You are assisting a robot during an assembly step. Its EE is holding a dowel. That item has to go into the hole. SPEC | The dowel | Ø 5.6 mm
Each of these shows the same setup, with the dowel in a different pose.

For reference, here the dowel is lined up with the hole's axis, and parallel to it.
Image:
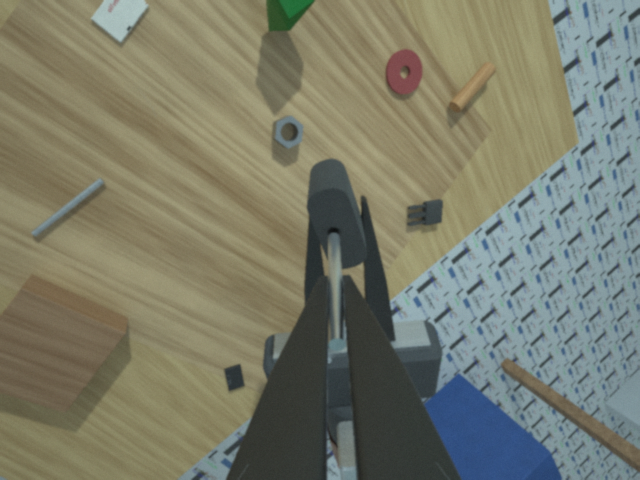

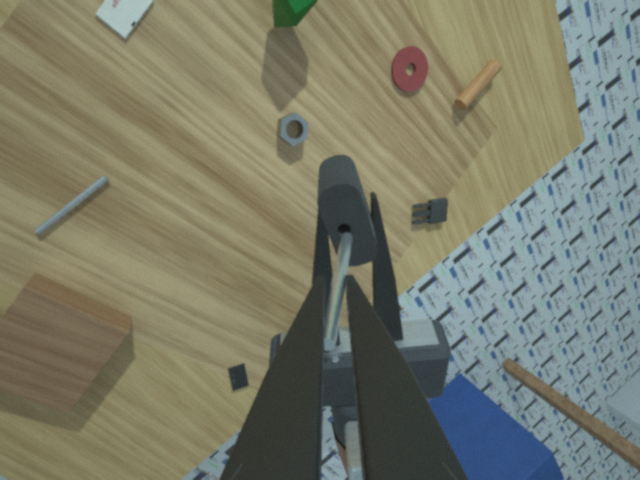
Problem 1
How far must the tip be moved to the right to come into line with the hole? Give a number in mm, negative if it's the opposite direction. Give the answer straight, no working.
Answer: -0.9
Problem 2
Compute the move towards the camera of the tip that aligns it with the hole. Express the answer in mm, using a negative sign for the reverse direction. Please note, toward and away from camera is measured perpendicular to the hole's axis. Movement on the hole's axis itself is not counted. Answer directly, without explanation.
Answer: +2.7
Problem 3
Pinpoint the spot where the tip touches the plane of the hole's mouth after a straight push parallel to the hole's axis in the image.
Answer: (346,234)

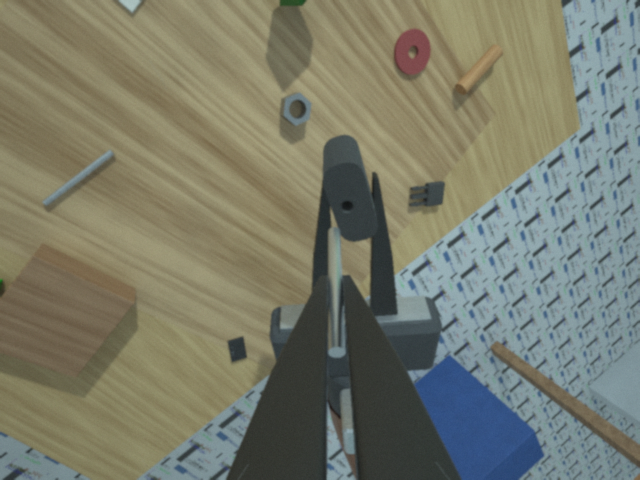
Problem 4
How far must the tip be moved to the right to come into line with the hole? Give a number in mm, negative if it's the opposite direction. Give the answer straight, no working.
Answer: +6.9
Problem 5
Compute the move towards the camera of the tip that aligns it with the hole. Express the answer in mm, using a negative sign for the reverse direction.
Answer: +2.8
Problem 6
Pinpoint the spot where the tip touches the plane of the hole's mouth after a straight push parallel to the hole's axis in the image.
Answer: (333,212)

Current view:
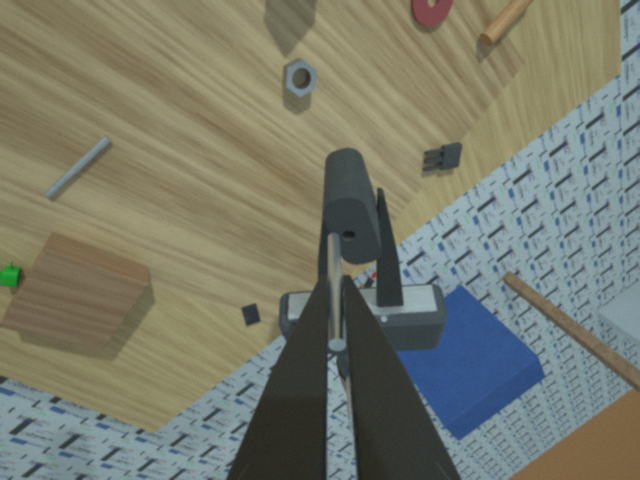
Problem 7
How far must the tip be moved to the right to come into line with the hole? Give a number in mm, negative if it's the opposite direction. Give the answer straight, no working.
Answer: +7.2
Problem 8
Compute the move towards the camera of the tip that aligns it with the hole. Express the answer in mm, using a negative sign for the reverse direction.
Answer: -1.9
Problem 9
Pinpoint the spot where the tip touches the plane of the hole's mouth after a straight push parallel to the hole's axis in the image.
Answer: (333,232)

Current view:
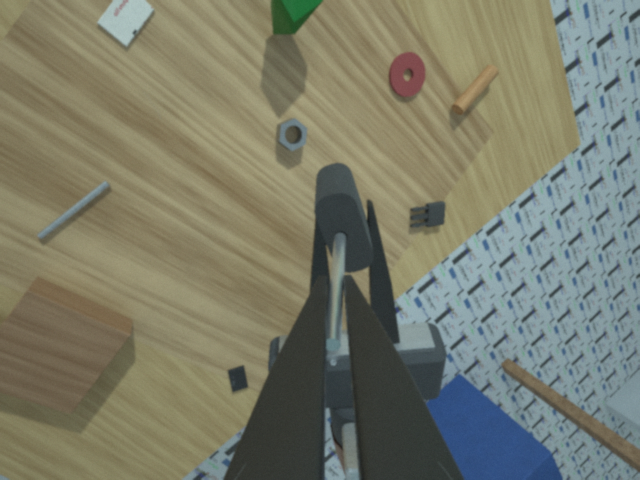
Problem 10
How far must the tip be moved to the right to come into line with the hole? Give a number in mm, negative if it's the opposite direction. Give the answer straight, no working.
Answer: +0.3
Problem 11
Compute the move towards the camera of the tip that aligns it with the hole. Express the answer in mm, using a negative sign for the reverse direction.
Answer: -2.8
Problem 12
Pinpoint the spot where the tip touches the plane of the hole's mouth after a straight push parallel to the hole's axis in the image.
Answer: (339,232)

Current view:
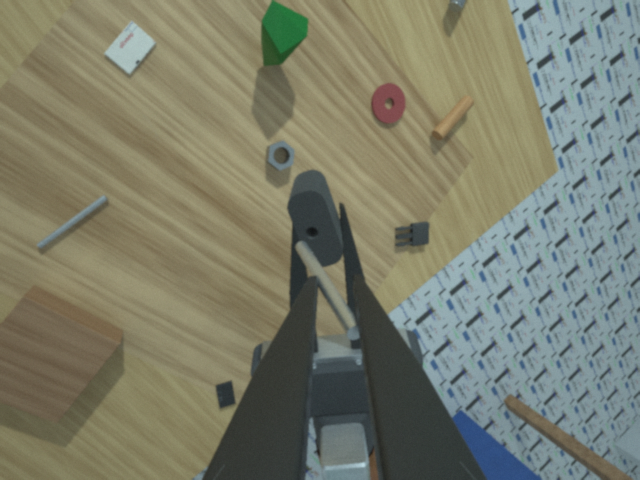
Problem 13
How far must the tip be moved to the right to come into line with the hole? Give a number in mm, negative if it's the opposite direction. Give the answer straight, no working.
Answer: +4.6
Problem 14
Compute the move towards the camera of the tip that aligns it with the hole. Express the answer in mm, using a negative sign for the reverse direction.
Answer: -3.0
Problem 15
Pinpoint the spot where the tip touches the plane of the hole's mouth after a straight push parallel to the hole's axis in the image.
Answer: (304,226)

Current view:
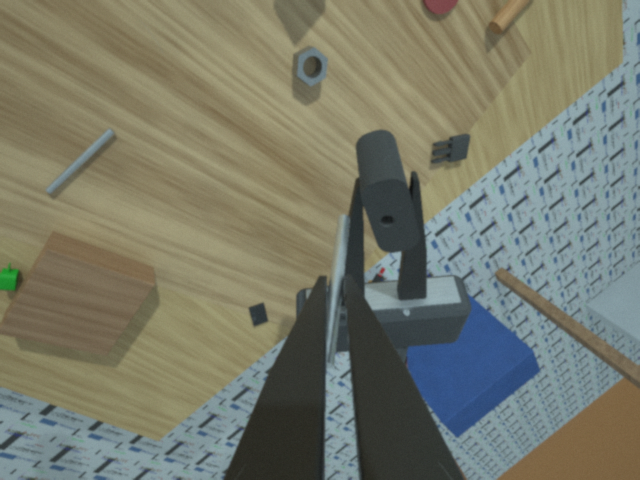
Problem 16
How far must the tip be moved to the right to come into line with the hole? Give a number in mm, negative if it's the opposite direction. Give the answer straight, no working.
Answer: +19.4
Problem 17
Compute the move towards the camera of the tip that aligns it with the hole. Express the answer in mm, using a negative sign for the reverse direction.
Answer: -5.5
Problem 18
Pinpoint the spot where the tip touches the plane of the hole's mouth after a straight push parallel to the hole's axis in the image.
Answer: (343,217)

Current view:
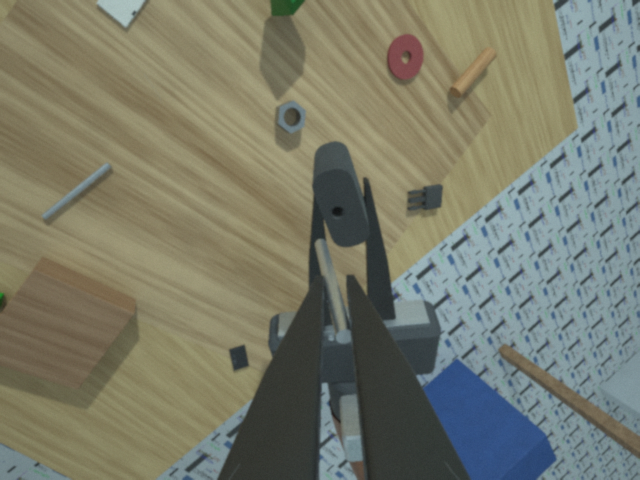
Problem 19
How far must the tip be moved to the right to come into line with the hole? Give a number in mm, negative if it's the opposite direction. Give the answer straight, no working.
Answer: +8.6
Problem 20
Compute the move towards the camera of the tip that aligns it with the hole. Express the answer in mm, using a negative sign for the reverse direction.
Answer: +7.3
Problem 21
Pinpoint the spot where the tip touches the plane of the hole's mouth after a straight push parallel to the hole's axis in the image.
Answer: (321,225)
